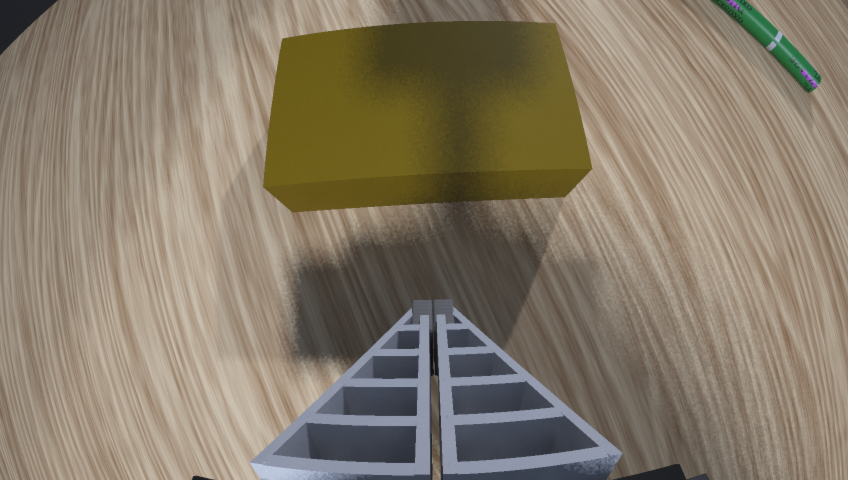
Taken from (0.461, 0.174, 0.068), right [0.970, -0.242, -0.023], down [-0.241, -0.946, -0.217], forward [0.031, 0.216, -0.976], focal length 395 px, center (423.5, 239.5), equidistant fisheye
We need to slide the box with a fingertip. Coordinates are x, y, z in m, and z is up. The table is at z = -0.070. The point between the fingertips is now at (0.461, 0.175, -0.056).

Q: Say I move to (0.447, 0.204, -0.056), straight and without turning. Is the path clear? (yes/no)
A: yes

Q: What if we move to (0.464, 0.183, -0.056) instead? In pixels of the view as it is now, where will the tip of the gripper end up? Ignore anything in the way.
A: (435, 294)

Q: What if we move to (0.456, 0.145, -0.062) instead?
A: (440, 413)
